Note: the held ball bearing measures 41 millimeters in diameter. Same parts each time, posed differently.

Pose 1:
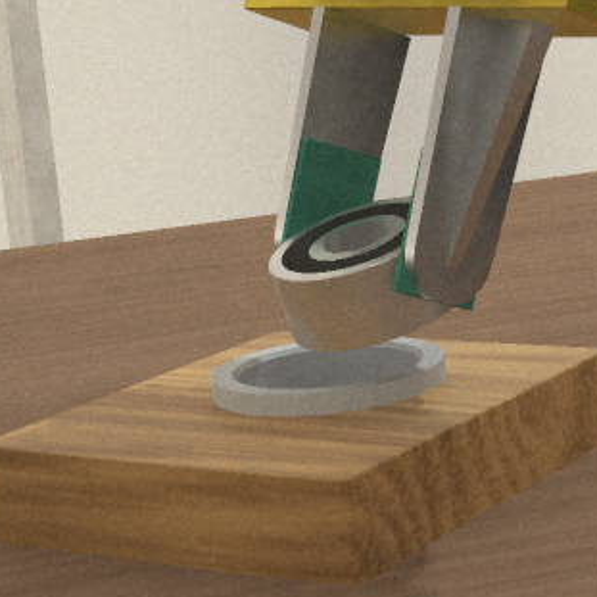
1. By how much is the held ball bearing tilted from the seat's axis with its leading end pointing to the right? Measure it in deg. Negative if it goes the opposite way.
13
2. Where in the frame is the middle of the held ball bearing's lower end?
(380, 307)
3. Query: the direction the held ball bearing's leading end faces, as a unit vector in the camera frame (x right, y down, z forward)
[0.27, 0.90, 0.34]

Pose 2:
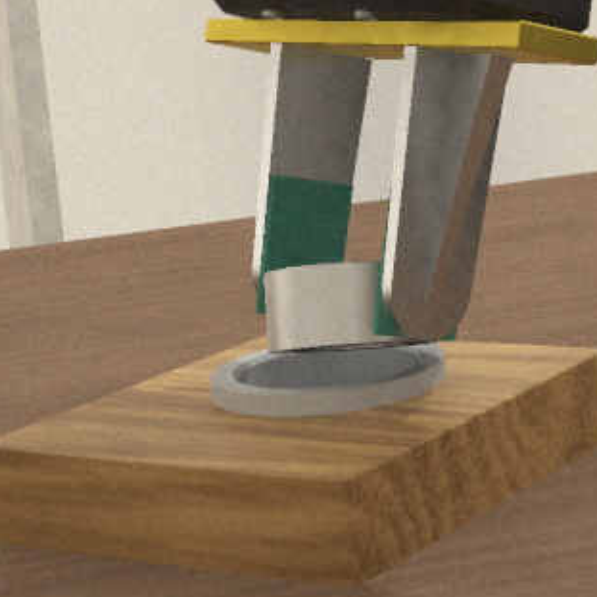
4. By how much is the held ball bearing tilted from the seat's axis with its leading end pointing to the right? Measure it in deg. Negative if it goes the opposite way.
-2
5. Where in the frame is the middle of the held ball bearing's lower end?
(360, 346)
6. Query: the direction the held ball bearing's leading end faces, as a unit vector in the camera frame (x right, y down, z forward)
[0.07, 0.99, -0.11]

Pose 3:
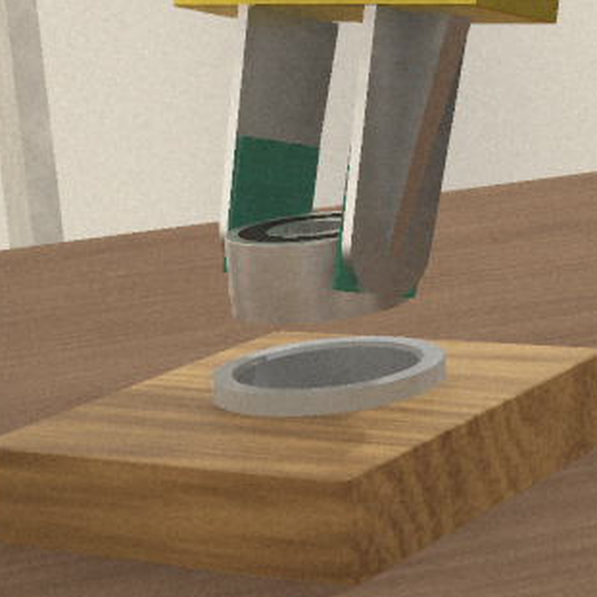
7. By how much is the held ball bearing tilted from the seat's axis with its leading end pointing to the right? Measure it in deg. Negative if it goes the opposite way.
0
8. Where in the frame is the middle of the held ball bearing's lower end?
(322, 302)
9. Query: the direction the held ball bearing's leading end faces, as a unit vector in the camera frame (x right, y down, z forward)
[0.08, 0.99, 0.15]

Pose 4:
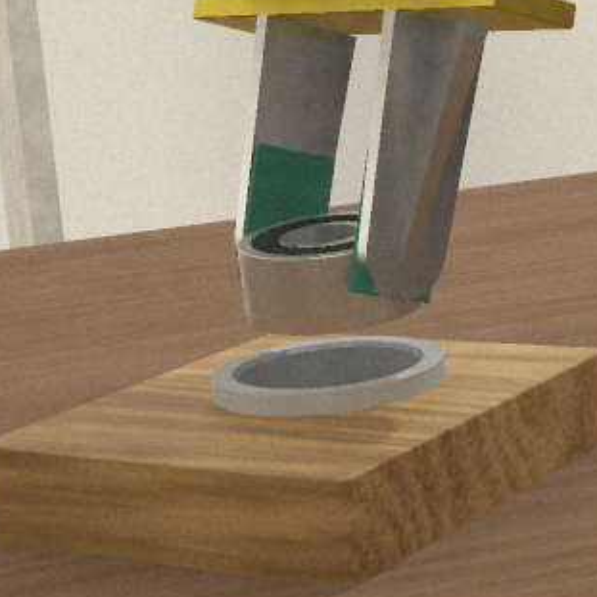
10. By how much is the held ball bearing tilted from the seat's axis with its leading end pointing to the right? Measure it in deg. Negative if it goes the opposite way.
2
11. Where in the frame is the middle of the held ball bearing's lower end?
(336, 307)
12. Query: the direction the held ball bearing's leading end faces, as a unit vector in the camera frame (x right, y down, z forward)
[0.09, 0.97, 0.23]
